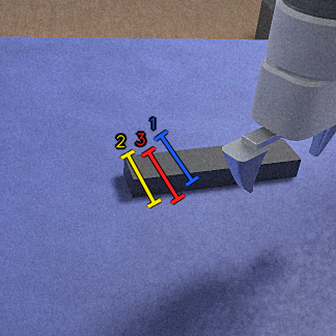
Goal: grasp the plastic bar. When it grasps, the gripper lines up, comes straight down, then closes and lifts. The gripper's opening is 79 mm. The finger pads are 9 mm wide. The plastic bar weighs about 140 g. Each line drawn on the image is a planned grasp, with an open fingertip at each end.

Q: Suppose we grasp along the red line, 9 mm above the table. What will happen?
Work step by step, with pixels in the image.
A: Open fingertips: (148, 151) and (177, 199)
Way in: clear.
The fingers overlap it by 14 mm from their tips.
Width at the pads: 38 mm
Once gripped, the pads press on it about 5° from head-on.
Weight: about 140 g
Center of mass: (212, 166), 53 mm horizontally from the middle of where it's gripped
The pads can hold that.
Answer: It's held firmly, and lifts cleanly.
